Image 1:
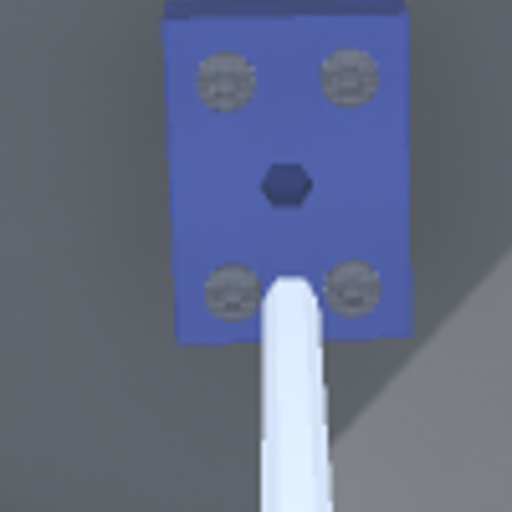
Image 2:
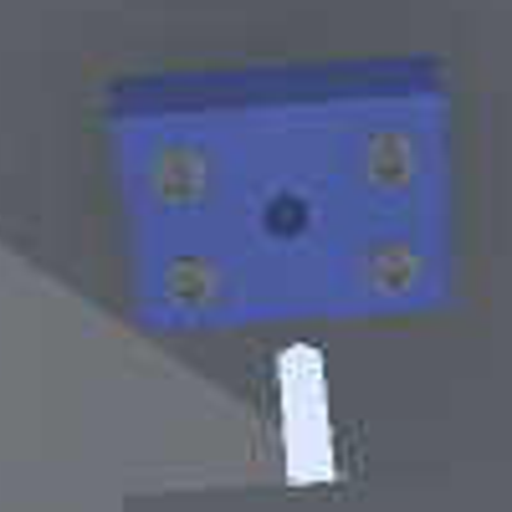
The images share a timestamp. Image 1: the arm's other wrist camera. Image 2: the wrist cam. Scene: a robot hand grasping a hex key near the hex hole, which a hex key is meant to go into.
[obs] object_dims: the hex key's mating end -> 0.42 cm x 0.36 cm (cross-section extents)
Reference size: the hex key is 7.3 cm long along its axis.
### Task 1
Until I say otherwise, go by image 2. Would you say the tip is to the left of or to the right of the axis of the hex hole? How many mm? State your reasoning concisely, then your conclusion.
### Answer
Tip at (300, 363), hex hole at (286, 216)
Gap along the axis ≈ 27.7 mm
Pushed straight in, it lands at (284, 216)
Its miss has a component of 1.4 px to the left
Scale that way ≈ 10.41 px/mm
Offset = 1.4 / 10.41 = 0.1 mm
=> 0.1 mm left

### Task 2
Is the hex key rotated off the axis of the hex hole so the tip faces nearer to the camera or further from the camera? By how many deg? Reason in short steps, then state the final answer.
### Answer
If it were straight, the hex key would be seen about 30° from end-on
It's seen about 30° from end-on
Its rear end leans 30 - 30 = 0°
=> 0 degrees

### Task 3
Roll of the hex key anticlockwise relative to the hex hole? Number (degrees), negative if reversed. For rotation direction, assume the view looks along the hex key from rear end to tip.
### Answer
0
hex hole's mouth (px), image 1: (286, 185)
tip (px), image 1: (290, 299)
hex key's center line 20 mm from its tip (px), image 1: (293, 410)
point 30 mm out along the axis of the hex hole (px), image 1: (290, 309)
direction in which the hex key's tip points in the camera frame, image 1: [-0.07, -0.28, 0.96]
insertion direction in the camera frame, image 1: [-0.07, -0.27, 0.96]
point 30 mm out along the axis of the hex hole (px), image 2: (303, 376)
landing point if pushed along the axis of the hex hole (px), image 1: (286, 186)

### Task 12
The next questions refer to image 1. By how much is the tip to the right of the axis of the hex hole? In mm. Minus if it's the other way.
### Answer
0.0
